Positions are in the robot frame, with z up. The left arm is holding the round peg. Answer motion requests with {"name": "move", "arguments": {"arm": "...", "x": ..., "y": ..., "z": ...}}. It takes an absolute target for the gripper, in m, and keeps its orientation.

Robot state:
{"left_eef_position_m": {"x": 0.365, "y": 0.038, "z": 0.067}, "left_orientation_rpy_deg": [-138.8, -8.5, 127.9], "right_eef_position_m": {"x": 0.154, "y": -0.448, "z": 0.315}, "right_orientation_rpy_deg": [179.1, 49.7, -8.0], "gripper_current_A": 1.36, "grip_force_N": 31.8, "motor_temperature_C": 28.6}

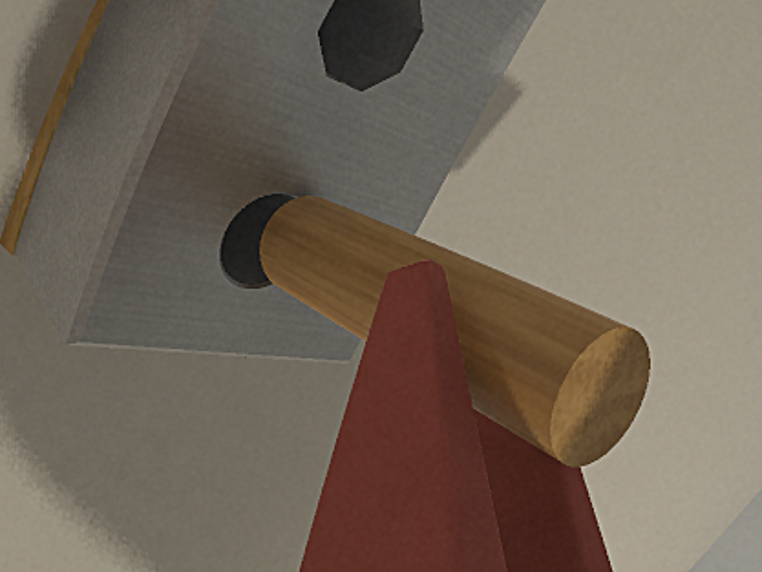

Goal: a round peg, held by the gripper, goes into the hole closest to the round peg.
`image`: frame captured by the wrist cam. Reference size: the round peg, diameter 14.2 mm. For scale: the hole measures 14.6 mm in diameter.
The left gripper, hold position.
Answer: {"name": "move", "arguments": {"arm": "left", "x": 0.365, "y": 0.038, "z": 0.067}}
